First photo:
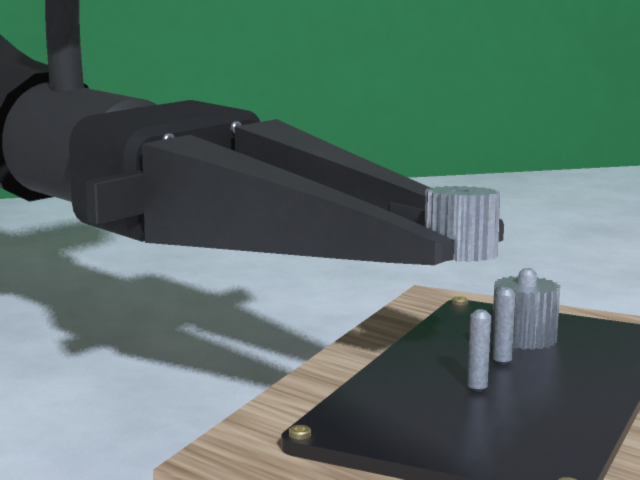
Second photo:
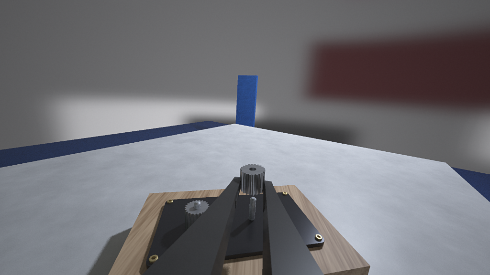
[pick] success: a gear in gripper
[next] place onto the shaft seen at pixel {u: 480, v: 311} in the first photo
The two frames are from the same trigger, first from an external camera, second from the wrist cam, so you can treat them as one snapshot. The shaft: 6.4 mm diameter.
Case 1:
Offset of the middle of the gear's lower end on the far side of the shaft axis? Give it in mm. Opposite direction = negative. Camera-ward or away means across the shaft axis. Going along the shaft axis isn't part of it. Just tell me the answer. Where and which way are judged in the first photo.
6.7

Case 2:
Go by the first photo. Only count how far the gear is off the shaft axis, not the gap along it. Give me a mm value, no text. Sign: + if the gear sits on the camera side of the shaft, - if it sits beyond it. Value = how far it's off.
-6.7

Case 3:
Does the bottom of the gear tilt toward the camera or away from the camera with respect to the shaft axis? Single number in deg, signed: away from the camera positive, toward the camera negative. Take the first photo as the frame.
-4

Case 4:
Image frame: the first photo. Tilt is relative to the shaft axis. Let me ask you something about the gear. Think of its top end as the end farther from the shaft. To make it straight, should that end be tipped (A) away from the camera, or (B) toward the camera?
B

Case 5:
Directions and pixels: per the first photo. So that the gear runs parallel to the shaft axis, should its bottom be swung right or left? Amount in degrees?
left, 1°
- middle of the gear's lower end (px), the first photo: [460, 254]
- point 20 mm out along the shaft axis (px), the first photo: [484, 248]
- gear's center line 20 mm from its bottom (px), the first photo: [462, 191]
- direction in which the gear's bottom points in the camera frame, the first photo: [-0.01, 0.99, 0.17]
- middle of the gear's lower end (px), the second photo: [252, 188]
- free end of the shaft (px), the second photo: [253, 197]
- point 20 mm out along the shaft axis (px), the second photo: [254, 180]
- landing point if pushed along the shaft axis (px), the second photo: [251, 203]
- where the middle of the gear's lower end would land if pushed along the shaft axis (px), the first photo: [458, 303]

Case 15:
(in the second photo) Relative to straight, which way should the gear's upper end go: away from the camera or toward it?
Its upper end should go away from the camera.
